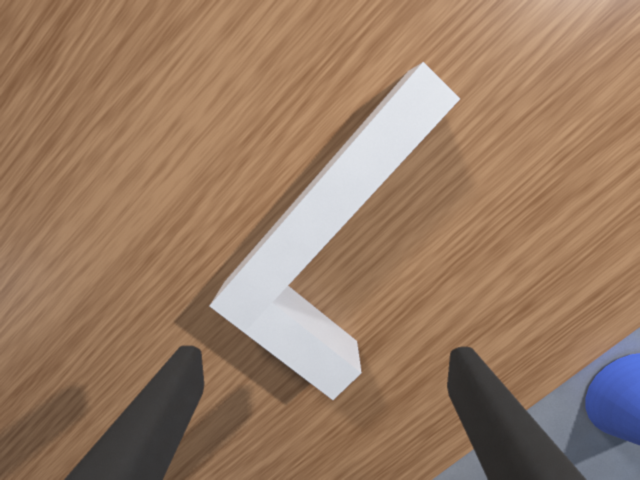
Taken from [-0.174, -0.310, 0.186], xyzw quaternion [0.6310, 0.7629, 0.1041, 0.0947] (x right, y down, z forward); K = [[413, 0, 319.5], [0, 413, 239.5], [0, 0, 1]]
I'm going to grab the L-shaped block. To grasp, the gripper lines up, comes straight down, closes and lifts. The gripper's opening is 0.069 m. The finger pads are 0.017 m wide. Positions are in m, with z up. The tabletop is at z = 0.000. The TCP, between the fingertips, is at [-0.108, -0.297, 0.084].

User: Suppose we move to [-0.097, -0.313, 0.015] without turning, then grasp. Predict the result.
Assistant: It's held firmly, and lifts cleanly.

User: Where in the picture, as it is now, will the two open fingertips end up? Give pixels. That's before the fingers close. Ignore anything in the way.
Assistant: [209, 293] and [363, 293]

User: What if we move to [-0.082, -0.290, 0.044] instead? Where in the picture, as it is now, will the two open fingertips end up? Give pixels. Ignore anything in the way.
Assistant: [242, 368] and [418, 369]

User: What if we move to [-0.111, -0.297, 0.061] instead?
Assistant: [223, 321] and [431, 322]

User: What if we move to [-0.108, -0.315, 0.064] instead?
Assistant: [164, 322] and [375, 323]

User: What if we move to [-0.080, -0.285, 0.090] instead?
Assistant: [226, 471] and [467, 473]

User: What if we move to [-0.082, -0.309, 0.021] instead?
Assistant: [210, 331] and [366, 332]

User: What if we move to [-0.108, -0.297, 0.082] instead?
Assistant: [204, 364] and [446, 365]
